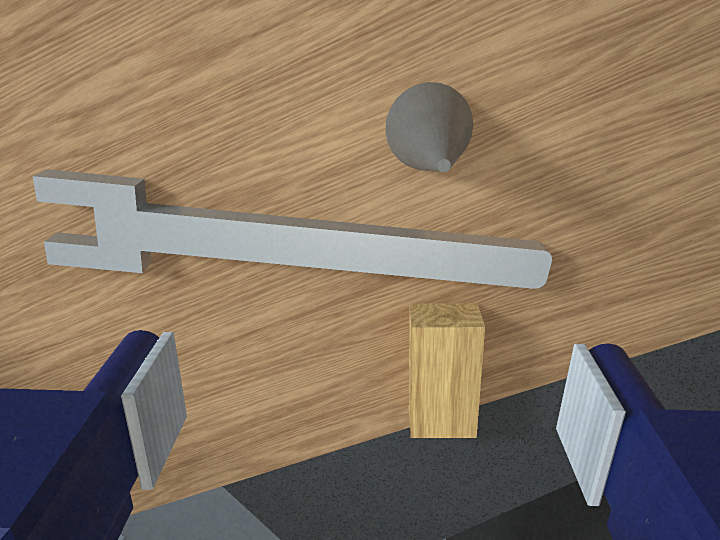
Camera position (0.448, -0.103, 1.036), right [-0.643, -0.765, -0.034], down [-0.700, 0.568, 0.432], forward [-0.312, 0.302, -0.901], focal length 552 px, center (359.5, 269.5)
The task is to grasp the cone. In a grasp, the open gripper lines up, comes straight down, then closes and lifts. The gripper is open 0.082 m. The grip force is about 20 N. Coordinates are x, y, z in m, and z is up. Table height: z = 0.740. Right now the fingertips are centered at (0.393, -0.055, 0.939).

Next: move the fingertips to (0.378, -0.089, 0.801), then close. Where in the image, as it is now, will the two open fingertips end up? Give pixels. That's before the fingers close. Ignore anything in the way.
(362, 164) and (553, 168)

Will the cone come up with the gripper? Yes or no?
Yes

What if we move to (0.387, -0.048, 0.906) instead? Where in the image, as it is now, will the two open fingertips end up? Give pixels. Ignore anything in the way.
(218, 329) and (516, 337)

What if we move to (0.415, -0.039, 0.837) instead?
(197, 196) and (413, 201)
